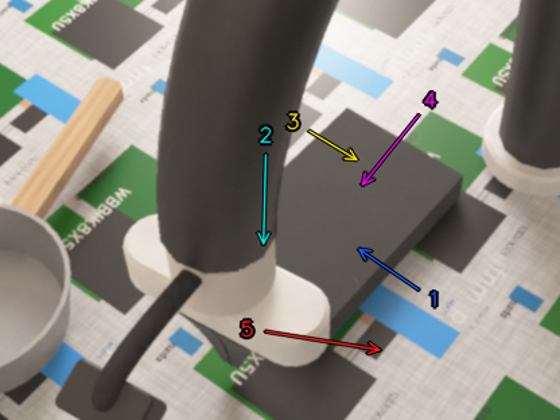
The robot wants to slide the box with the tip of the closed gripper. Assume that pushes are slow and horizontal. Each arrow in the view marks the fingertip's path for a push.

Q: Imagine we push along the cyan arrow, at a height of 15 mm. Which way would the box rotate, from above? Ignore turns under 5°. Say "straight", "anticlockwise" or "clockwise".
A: anticlockwise
